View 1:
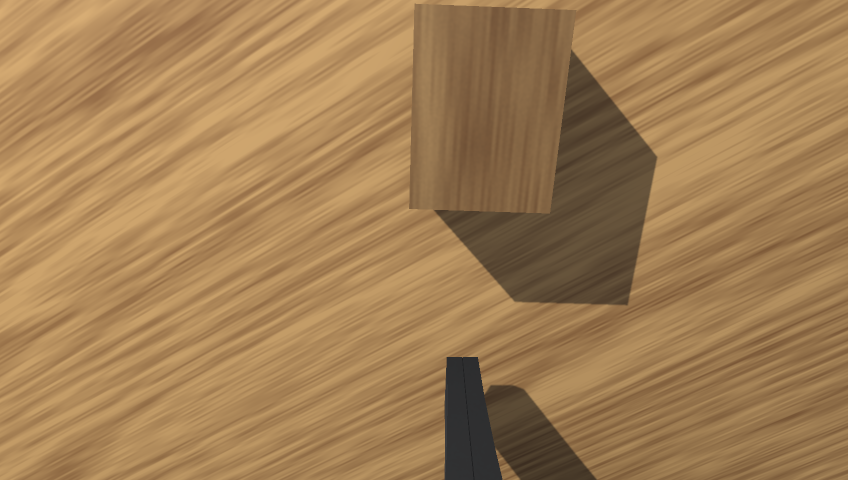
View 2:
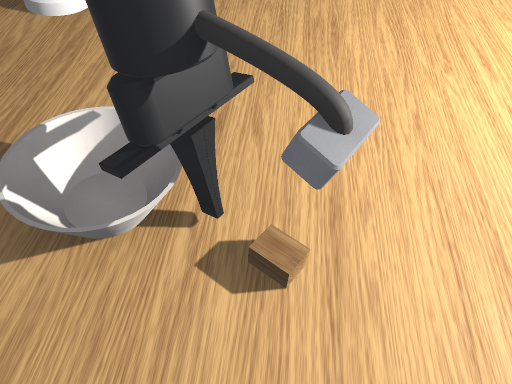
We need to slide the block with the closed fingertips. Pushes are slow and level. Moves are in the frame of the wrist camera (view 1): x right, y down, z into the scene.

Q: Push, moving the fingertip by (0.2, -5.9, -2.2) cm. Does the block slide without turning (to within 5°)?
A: Yes.

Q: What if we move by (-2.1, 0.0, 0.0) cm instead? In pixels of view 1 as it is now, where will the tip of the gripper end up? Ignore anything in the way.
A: (375, 377)

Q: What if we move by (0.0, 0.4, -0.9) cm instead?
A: (463, 405)

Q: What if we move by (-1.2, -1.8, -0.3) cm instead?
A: (412, 308)

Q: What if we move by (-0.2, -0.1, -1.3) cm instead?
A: (455, 391)
